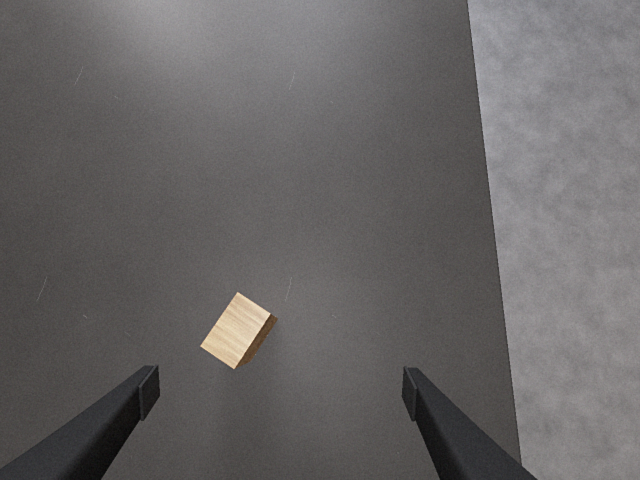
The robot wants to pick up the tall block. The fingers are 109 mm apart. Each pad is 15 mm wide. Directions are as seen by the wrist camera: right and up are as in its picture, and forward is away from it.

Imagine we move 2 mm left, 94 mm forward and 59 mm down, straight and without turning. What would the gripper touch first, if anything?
The table

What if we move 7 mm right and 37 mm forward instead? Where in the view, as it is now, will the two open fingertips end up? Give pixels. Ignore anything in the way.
(200, 355) and (400, 356)

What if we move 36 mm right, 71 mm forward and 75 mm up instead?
(263, 220) and (434, 223)

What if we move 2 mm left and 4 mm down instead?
(154, 388) and (397, 389)

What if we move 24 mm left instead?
(106, 379) and (350, 381)
